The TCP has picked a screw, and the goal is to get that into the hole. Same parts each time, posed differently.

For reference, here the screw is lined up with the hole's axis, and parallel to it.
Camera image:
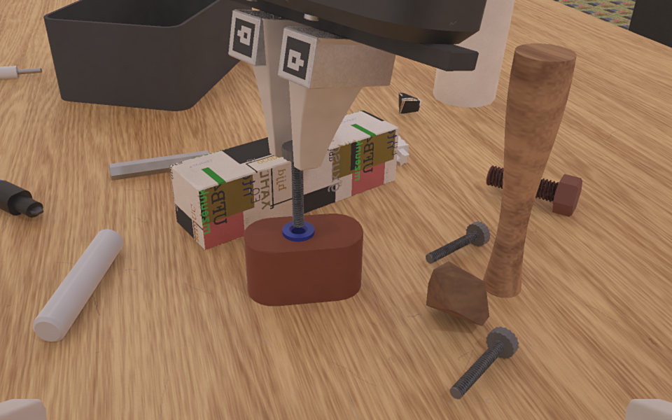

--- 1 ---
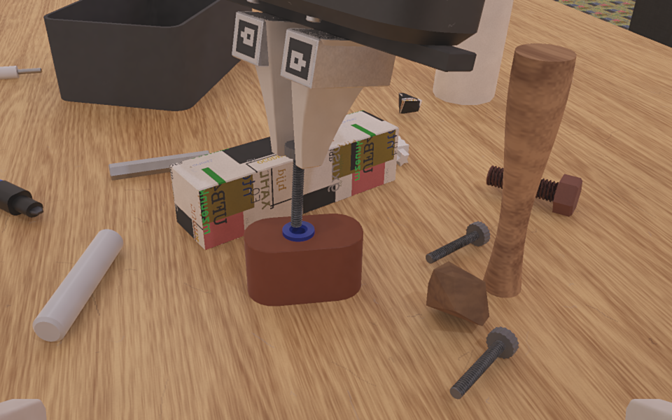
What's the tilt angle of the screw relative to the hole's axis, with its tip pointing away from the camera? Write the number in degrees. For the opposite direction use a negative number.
-3.7
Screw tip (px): (296, 225)
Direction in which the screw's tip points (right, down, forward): [-0.06, 0.89, 0.46]

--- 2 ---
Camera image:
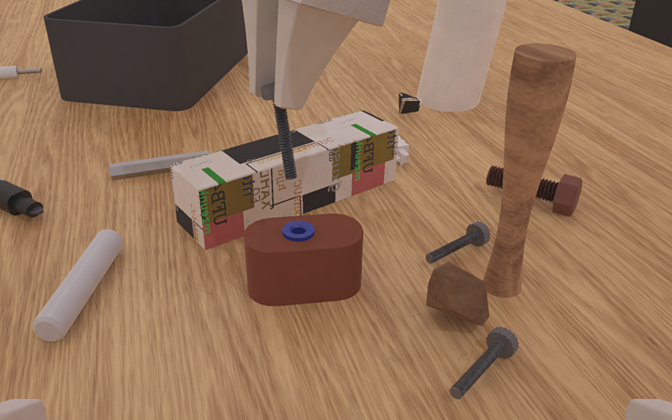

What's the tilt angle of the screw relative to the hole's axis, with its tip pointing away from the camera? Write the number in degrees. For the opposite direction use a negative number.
-8.9
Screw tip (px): (291, 178)
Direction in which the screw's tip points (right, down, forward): [0.12, 0.91, 0.38]

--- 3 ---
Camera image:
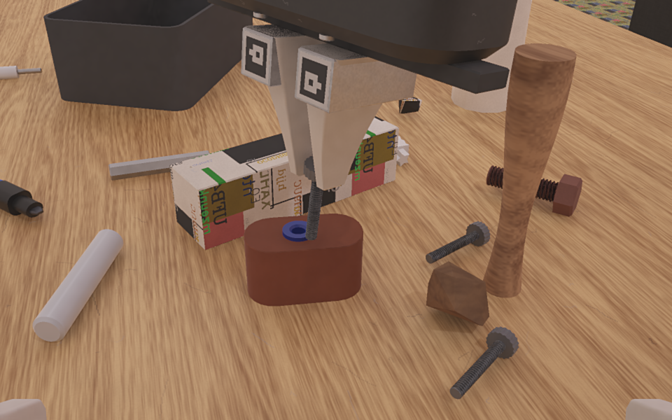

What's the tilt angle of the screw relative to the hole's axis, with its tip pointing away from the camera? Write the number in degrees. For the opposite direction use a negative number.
+8.3
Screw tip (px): (311, 236)
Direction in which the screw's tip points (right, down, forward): [-0.12, 0.77, 0.63]

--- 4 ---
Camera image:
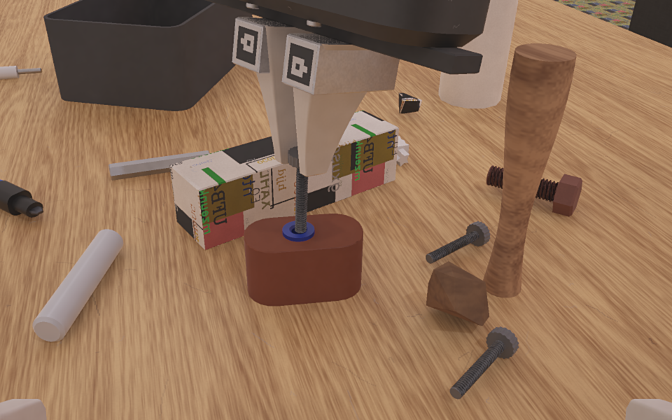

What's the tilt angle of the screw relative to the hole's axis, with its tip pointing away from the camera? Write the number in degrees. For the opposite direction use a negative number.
+0.8
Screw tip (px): (300, 230)
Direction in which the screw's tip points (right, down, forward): [-0.05, 0.85, 0.53]

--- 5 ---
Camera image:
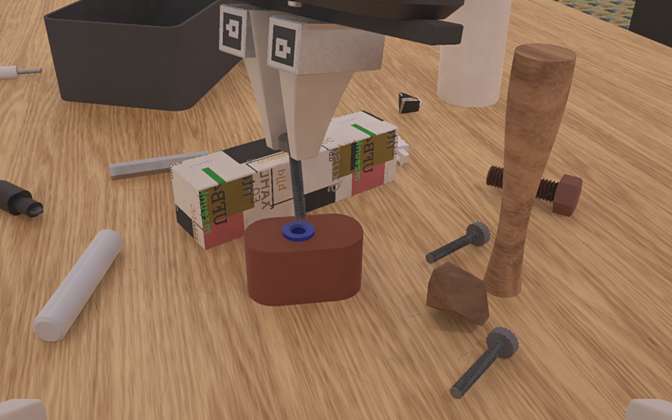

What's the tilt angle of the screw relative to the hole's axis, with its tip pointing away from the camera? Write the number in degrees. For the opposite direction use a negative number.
-1.1
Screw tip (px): (300, 217)
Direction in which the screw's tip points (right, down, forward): [0.05, 0.86, 0.50]

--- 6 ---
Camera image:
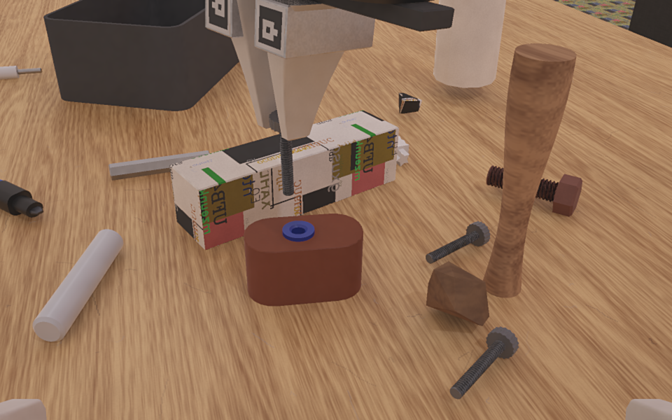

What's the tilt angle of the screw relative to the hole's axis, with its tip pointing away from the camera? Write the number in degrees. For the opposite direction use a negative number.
+6.0
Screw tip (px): (288, 193)
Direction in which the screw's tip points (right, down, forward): [0.00, 0.80, 0.60]

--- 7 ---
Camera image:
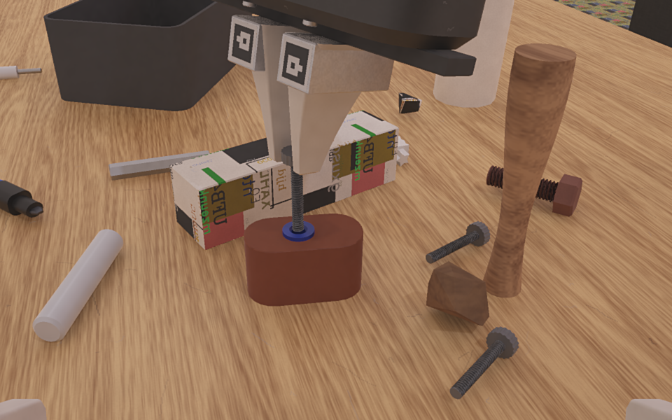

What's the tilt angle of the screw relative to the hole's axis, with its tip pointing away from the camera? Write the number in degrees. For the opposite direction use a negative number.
-0.2
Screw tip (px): (298, 229)
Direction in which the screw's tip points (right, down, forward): [-0.01, 0.86, 0.51]
